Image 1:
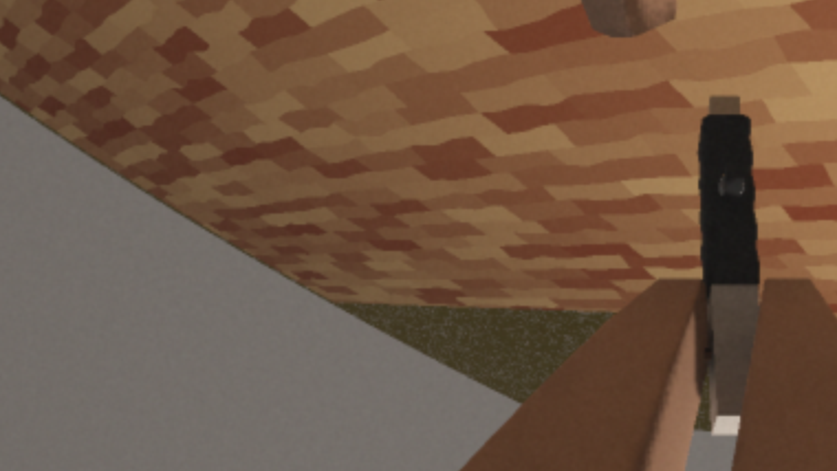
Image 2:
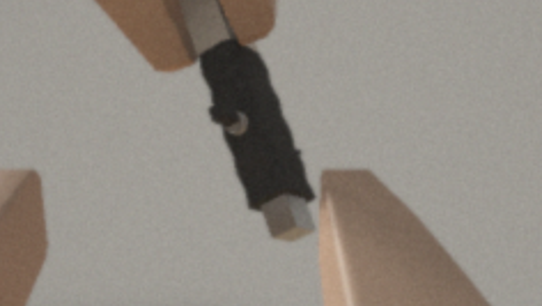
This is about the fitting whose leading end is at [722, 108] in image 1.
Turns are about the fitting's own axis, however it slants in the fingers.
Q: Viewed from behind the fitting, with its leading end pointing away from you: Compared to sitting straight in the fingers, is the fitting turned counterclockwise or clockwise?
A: Clockwise

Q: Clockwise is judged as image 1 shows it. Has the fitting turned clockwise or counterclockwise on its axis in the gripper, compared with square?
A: Clockwise
